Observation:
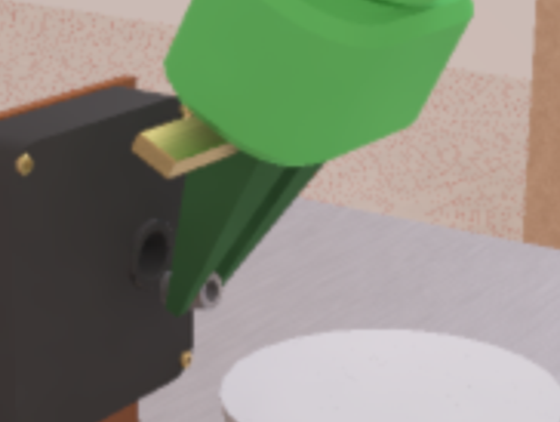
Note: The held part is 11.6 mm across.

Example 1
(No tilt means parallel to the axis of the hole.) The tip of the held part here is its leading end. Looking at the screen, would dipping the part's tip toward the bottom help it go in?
No

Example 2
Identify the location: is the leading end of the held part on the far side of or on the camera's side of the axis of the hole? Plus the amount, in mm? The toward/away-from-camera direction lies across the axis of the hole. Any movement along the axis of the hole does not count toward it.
Far side, 2.1 mm

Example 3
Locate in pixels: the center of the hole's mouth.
[154, 255]

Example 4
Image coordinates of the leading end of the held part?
[171, 289]

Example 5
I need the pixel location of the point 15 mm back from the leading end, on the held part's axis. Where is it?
[210, 290]

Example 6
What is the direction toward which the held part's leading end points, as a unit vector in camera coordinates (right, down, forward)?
[-0.85, 0.00, 0.53]

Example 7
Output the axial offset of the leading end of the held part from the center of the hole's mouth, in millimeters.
7.4 mm

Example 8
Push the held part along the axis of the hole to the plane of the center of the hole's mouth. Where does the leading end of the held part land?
[151, 284]
